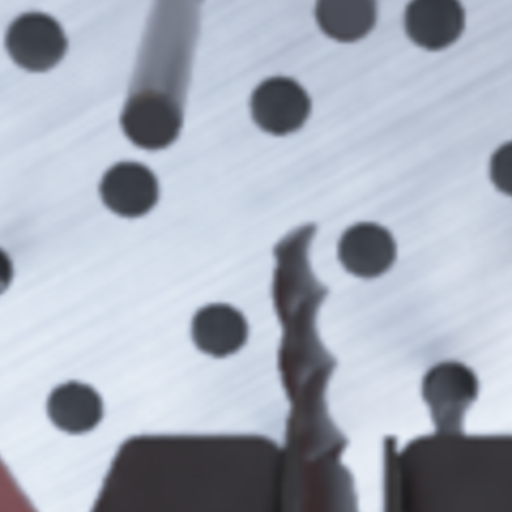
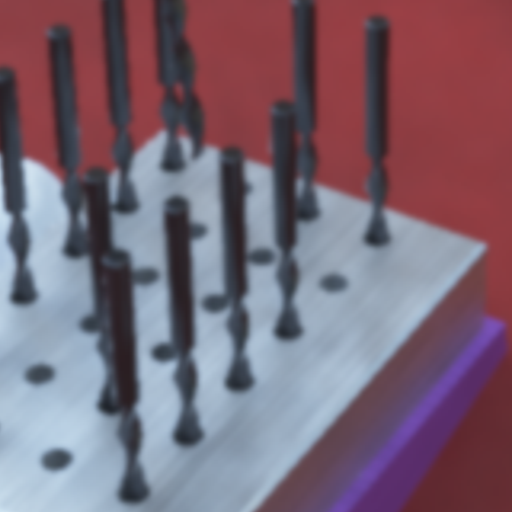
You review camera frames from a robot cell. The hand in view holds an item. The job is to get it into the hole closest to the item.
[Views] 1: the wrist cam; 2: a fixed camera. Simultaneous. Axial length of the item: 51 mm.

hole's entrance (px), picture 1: (279, 105)
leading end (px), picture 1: (295, 240)
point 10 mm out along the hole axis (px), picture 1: (276, 150)
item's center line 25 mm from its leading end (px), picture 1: (318, 451)
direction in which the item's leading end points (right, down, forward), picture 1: [-0.06, -0.51, 0.86]
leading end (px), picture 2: (198, 153)
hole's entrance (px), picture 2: (215, 303)
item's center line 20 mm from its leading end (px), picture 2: (176, 25)
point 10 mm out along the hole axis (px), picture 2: (213, 247)
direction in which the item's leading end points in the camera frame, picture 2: [0.07, 0.89, 0.45]
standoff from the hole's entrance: 26.5 mm
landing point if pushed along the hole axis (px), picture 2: (204, 305)
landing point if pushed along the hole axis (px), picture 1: (301, 111)
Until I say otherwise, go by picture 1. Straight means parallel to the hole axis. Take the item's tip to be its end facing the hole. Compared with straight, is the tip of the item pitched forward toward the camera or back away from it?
The tip is pitched forward toward the camera.
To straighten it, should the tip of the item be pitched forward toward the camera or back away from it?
The tip should be pitched back away from the camera.
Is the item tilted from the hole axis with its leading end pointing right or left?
left
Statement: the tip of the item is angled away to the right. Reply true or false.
false
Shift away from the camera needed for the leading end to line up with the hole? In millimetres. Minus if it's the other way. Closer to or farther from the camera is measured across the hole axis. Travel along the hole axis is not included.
-0.3
